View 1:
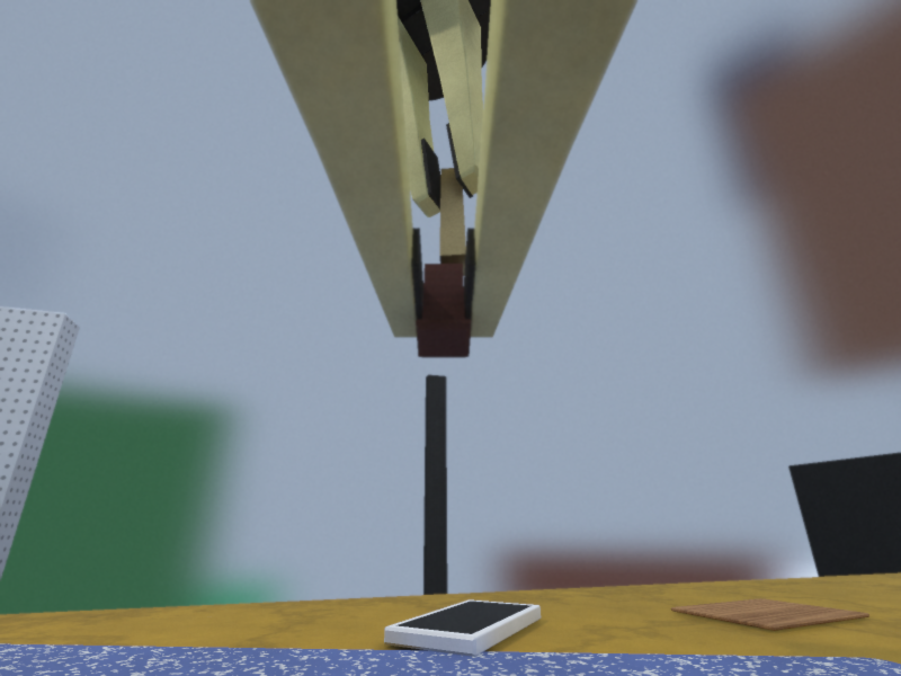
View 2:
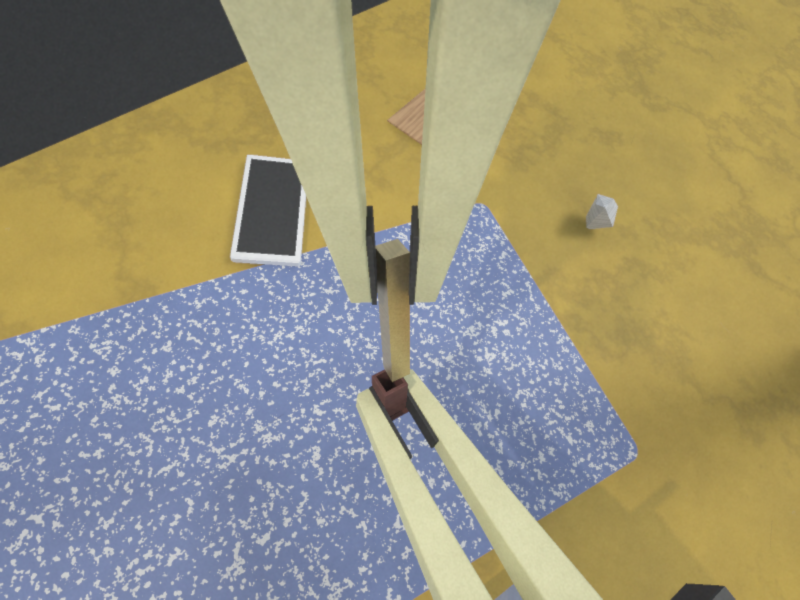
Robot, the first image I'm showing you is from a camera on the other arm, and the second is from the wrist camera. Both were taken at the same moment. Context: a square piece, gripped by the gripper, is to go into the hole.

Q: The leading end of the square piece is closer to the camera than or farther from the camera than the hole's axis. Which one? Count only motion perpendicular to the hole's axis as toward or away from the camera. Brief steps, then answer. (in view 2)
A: View 2: tip at [396, 370], hole at [389, 379]
View 1: tip at [453, 266], hole at [443, 276]
Let g be the gap along the axis, d the offset away from view 2's camera, and s the offset to the right in view 2
s ≈ 2.5 mm
In view 2 it looks 3.6 mm out along the axis: 0.48 g + 0.87 d - 0.01 s = 3.6
In view 1 it looks 3.1 mm out along the axis: 0.68 g - 0.6 d + 0.41 s = 3.1
Solving: g = 4.5 mm, d = 1.7 mm
=> Farther
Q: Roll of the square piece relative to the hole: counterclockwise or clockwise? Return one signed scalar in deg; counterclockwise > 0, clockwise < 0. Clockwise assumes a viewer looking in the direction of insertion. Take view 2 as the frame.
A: -4
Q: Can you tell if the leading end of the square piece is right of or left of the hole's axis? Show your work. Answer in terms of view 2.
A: Tip at [396, 370], hole at [389, 379]
Gap along the axis ≈ 4.5 mm
Pushed straight in, it lands at [396, 376]
Its miss has a component of 6.2 px right
Scale that way ≈ 2.51 px/mm
Offset = 6.2 / 2.51 = 2.5 mm
=> Right
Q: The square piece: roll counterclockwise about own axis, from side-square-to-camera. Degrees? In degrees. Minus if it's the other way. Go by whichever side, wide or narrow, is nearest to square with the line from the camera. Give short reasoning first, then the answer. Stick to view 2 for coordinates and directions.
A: Across its tip, its midline runs from [387, 374] to [405, 366]
Square to the camera, that would run from [386, 370] to [406, 370]
So it's rolled about 25° counterclockwise
=> +25
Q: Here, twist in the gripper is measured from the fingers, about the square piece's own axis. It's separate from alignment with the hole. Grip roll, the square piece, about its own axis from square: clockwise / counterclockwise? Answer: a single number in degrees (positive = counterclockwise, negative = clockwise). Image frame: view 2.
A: +26
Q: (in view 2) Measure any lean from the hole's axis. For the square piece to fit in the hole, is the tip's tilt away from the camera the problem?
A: No
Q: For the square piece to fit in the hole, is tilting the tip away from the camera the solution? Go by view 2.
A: Yes
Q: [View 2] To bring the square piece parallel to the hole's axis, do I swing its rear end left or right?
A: Right
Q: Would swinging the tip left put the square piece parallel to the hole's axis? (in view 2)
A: Yes
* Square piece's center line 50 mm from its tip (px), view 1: [452, 188]
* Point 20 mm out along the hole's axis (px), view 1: [443, 232]
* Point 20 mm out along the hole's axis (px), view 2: [391, 352]
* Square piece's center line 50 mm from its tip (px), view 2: [392, 272]
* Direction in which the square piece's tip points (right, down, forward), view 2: [0.03, 0.71, 0.70]
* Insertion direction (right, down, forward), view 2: [-0.03, 0.63, 0.77]
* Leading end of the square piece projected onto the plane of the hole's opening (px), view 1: [453, 276]
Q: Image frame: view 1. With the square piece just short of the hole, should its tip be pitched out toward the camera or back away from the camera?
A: Back away from the camera
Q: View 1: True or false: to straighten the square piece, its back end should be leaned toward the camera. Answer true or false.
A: true
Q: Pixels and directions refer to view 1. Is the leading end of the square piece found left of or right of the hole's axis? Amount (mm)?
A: Right, 3.0 mm
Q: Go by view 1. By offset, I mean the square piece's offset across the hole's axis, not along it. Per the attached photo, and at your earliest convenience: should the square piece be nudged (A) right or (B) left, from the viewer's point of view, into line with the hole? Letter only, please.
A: B
